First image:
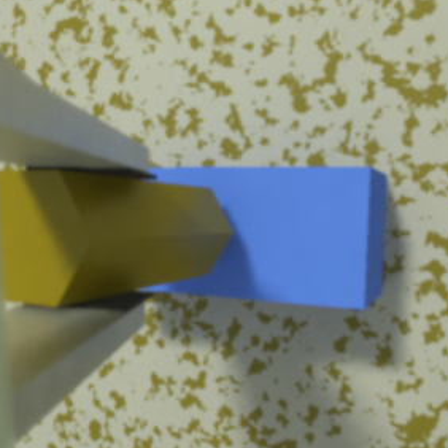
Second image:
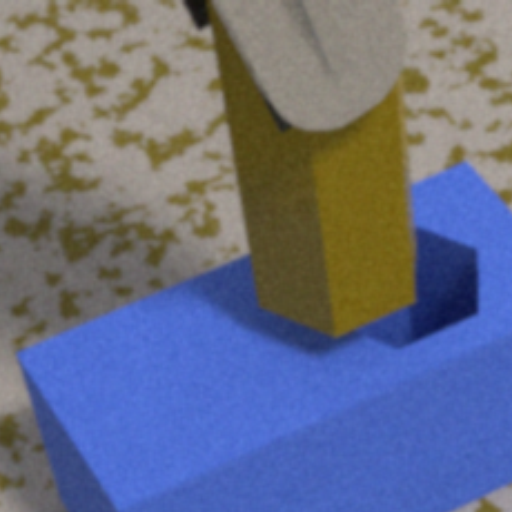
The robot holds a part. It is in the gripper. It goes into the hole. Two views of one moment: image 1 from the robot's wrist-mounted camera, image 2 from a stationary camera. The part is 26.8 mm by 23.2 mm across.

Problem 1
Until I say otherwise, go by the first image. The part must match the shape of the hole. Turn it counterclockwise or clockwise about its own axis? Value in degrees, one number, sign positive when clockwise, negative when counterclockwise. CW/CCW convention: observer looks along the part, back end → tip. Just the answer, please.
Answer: 0
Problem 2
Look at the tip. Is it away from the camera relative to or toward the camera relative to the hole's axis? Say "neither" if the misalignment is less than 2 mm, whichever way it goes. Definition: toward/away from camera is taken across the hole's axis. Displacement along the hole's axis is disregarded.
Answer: toward
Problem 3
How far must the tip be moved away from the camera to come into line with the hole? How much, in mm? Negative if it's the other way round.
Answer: 10
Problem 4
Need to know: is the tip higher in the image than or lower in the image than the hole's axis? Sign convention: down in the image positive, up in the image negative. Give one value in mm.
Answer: 1
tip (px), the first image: (187, 230)
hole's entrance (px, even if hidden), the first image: (166, 229)
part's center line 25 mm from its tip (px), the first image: (144, 232)
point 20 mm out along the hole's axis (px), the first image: (133, 230)
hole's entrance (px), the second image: (400, 283)
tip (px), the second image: (338, 272)
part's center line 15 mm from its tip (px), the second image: (328, 196)
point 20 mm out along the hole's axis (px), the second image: (391, 185)
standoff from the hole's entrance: 8 mm
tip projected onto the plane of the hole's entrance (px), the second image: (342, 309)
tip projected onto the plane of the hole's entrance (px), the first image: (198, 230)
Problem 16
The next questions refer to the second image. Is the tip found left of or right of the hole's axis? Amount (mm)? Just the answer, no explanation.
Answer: left, 9 mm
